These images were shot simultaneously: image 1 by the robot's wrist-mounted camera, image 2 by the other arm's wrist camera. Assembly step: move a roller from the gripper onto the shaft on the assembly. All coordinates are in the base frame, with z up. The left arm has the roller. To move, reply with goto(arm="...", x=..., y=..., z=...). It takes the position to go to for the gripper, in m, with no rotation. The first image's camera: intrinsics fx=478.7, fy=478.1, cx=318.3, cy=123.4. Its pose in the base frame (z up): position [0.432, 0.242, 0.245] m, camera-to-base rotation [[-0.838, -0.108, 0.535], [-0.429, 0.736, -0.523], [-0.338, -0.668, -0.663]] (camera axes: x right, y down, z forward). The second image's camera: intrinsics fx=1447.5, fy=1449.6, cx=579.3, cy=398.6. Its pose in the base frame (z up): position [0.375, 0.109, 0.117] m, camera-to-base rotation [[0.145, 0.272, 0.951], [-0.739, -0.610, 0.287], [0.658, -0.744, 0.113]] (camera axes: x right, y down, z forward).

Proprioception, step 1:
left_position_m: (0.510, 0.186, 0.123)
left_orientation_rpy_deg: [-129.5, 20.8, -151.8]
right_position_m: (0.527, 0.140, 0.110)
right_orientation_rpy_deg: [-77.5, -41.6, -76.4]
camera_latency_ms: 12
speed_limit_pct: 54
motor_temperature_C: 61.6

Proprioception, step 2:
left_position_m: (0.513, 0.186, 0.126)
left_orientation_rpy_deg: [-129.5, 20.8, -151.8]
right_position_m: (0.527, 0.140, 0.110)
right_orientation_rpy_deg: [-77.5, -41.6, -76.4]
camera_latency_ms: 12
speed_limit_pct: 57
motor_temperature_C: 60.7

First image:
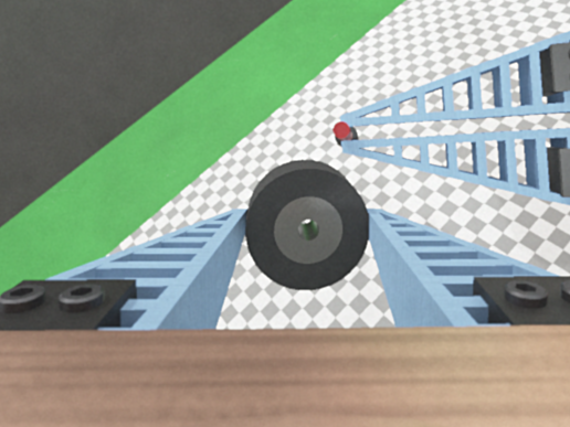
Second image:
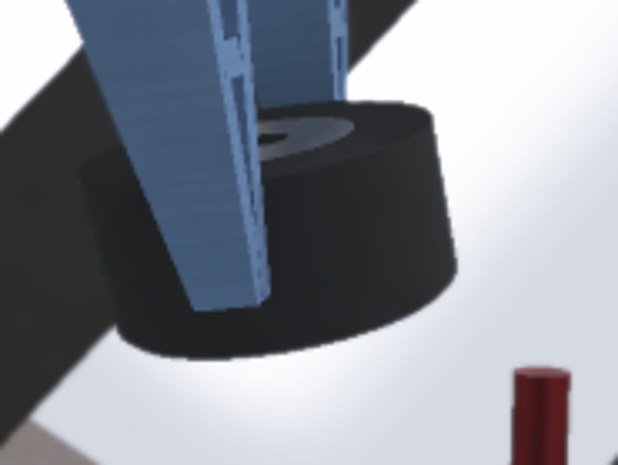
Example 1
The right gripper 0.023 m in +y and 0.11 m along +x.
goto(arm="right", x=0.637, y=0.163, z=0.110)

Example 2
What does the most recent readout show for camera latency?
12 ms
